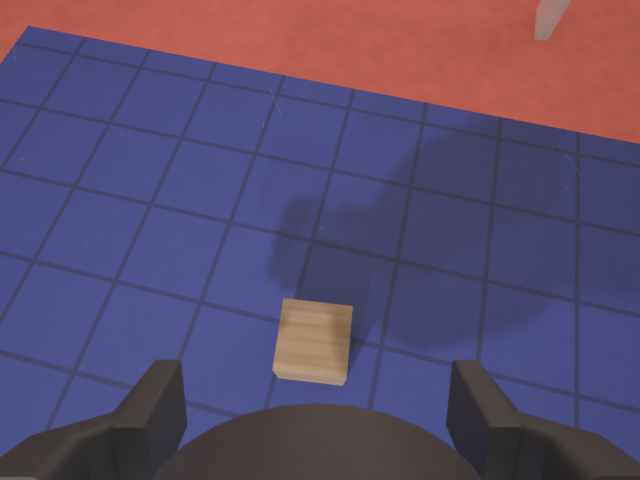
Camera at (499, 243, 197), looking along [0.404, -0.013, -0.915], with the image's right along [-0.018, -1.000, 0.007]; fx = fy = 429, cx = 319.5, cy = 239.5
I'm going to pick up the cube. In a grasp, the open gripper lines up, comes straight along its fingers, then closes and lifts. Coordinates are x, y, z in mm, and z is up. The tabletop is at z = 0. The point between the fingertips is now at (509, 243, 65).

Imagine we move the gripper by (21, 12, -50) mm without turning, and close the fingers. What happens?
It's held firmly, and lifts cleanly.

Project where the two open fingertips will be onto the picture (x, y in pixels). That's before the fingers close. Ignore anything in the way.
(196, 348) and (379, 348)

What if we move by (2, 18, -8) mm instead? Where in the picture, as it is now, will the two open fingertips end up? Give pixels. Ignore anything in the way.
(133, 388) and (381, 388)

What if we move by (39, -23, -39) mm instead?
(279, 298) and (464, 298)

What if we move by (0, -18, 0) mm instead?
(247, 392) and (509, 392)
